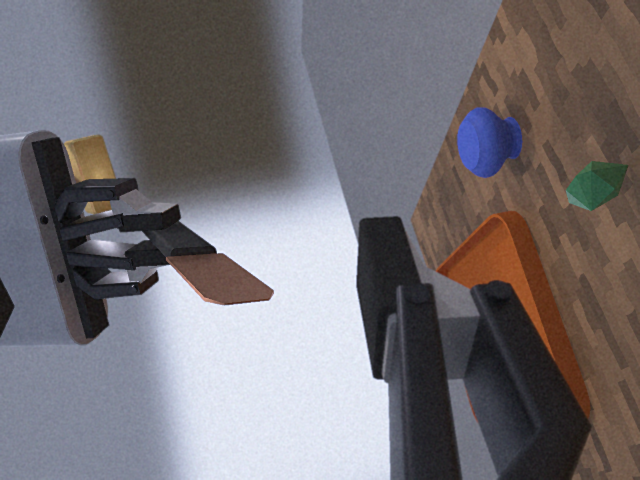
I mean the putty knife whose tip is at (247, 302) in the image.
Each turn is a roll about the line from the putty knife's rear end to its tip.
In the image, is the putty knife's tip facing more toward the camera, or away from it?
Toward
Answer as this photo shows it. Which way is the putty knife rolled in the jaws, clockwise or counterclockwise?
Clockwise
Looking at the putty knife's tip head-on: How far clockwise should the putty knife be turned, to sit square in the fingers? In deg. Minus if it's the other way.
-11
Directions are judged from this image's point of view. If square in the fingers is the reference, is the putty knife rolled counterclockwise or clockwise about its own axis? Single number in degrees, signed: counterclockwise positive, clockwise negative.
-11
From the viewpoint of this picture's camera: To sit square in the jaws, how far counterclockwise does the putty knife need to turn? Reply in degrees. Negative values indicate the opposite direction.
11
